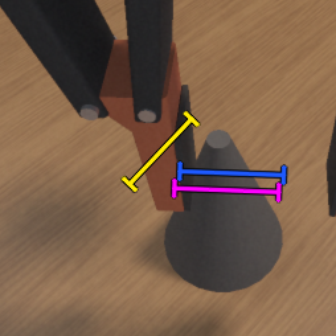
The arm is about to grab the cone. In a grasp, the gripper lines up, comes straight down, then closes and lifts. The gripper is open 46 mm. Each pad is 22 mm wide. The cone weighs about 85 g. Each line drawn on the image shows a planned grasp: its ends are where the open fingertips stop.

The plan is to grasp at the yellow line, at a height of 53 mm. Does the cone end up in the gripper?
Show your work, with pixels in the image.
Open fingertips: [129, 184] and [191, 118]
Way in: clear.
Between the pads: nothing. They close 7 mm to the side of it.
Answer: No
